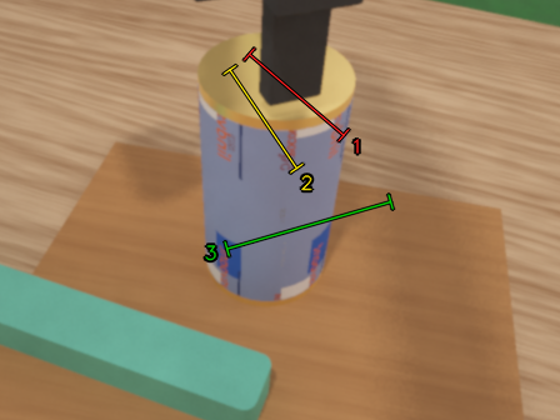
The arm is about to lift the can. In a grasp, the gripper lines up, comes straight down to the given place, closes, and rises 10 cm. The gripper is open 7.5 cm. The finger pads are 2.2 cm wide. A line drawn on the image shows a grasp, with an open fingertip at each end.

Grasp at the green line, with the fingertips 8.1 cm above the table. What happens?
The fingers miss it, and close on air.
